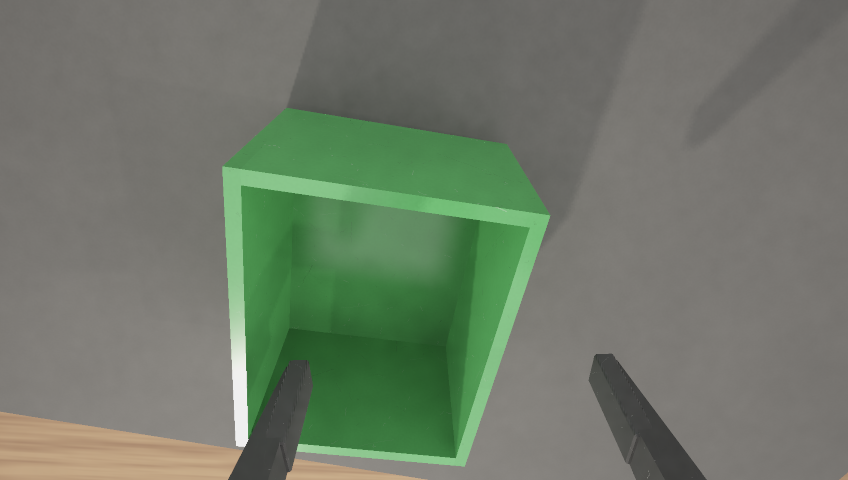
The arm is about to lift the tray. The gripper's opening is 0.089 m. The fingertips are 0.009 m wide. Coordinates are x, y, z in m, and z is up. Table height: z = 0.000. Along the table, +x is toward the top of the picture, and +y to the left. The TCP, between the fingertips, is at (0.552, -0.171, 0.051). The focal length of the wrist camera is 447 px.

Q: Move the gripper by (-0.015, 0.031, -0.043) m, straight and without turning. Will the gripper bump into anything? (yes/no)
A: yes
